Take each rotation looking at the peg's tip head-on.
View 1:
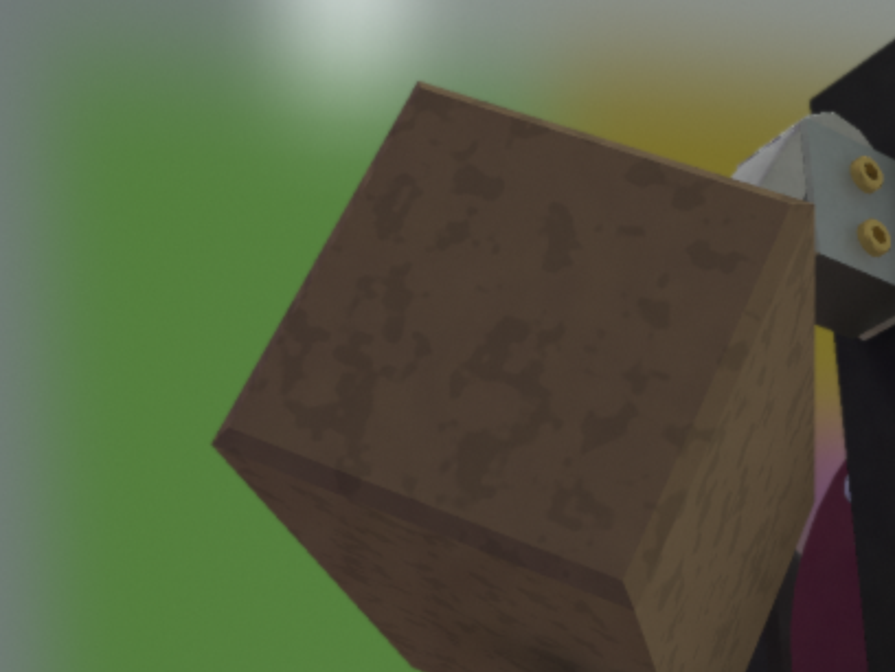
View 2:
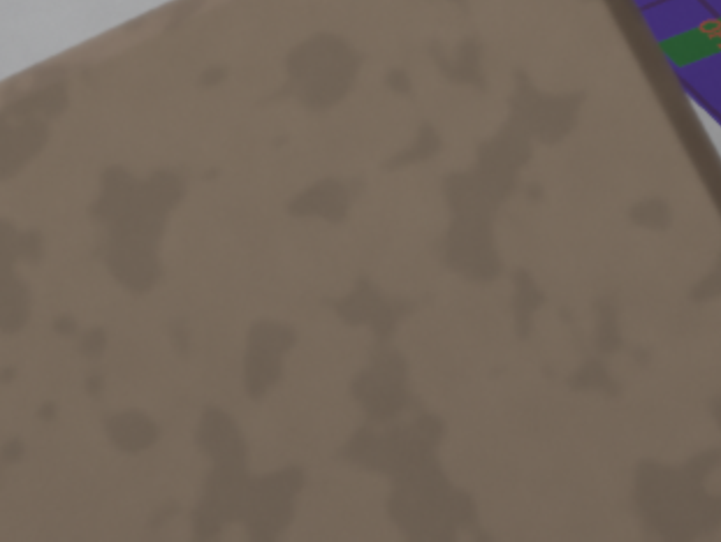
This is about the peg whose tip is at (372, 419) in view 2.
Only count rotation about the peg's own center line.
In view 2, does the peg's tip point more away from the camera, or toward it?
Away
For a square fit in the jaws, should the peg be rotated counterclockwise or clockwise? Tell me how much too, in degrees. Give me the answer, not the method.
Counterclockwise, 26°
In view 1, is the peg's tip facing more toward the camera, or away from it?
Toward
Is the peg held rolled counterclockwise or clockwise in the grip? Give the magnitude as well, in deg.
Clockwise, 26°
